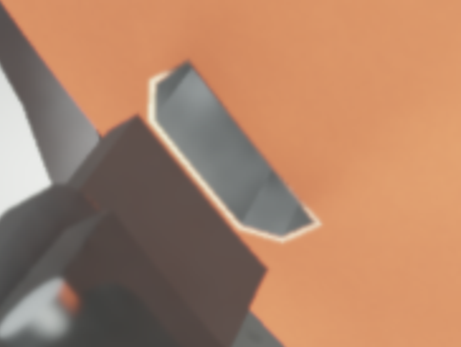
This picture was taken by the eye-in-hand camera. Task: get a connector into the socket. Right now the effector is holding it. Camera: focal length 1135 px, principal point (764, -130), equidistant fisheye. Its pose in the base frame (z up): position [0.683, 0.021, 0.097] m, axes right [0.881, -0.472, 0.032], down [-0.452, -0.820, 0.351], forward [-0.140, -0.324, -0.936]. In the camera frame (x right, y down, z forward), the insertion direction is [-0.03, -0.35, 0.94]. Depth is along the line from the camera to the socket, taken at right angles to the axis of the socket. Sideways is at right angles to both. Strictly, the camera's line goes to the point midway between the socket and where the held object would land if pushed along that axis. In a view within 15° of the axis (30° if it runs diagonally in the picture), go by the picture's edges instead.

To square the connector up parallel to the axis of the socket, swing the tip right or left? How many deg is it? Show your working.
Tip at (178, 205)
10 mm back along its center line: (136, 273)
If it were straight, that would be at (136, 273)
The difference has a component of 0.2 px right
At about 11.68 px/mm, that's 0.2 / 11.68 = 0.0 mm
Its rear end leans asin(0.0 / 10) = 0° that way
Answer: 0 deg
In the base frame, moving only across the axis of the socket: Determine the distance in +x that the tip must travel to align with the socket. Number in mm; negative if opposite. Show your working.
Move right ≈ 1.3 mm, along [0.38, -0.93, 0.00]
Move away from the camera ≈ -3.4 mm, along [-0.93, -0.38, 0.00]
x: 1.3 × 0.38 + -3.4 × -0.93 = 3.7 mm
Answer: 3.7
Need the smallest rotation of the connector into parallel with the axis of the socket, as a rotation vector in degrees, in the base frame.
[0, 0, 0]
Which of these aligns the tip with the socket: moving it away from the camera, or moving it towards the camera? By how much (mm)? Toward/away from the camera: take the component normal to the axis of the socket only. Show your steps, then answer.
Tip at (178, 205), socket at (224, 160)
Gap along the axis ≈ 5.2 mm
Pushed straight in, it lands at (199, 173)
Its miss has a component of 25.1 px away from the camera
Scale that way ≈ 7.39 px/mm
Offset = 25.1 / 7.39 = 3.4 mm
Answer: towards, 3.4 mm
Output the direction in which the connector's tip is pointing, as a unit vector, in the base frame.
[0.00, 0.00, -1.00]
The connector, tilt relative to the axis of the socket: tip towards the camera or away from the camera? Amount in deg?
0 deg
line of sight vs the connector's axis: 46 deg
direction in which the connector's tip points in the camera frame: [-0.03, -0.35, 0.94]
